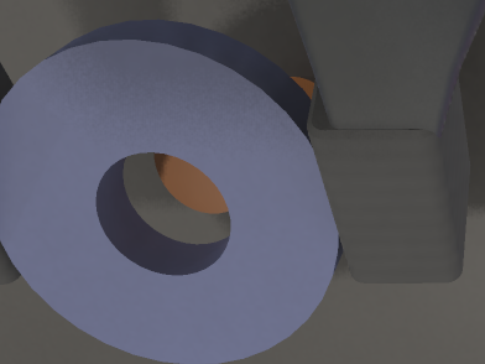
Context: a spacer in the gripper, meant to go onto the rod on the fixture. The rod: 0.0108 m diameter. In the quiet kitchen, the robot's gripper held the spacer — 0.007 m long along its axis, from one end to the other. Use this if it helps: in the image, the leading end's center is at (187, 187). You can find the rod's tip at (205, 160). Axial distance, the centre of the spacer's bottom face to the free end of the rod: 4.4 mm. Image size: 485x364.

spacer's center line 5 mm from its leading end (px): (170, 207)
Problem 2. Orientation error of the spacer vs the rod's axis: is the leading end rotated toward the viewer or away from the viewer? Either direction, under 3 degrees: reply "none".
none
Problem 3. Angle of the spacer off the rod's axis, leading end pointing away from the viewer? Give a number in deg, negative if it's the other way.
2
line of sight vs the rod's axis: 27 degrees
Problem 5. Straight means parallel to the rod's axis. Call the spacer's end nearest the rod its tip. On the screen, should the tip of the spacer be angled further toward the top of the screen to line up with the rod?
No
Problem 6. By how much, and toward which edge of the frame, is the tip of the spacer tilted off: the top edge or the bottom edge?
12° toward the top edge
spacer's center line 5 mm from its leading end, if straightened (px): (162, 197)
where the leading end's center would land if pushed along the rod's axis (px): (206, 178)
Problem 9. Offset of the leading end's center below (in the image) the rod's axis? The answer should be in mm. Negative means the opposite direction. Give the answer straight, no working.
1.6
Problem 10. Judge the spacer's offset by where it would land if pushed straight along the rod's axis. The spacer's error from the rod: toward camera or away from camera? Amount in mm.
Away from camera, 0.8 mm.
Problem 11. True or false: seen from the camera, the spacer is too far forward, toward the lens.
False
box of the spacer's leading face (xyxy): [17, 19, 351, 329]
